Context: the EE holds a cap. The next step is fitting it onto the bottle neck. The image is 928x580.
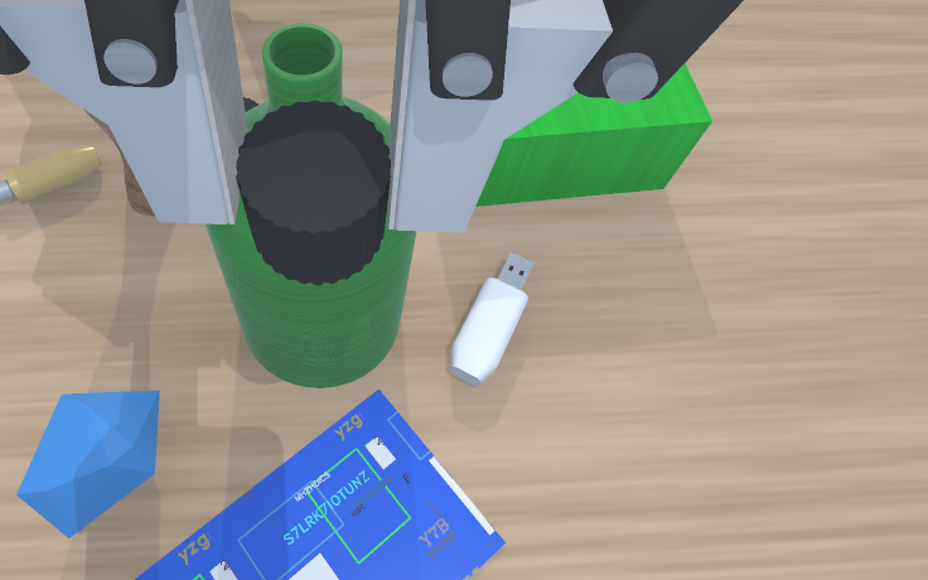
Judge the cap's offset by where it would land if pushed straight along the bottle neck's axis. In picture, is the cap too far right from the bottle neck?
Yes
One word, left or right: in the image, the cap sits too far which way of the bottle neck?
right
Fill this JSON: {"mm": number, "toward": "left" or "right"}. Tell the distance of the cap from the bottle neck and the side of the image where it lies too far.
{"mm": 0.7, "toward": "right"}
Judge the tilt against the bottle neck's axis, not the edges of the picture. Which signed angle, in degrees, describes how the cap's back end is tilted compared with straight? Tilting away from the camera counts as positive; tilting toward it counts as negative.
-4°
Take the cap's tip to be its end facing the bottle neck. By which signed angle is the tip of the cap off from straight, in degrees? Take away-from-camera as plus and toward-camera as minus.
+4°
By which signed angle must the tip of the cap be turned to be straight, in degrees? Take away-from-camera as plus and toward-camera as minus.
-4°
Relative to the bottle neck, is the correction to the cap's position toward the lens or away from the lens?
Away from the lens
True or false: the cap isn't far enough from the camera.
True
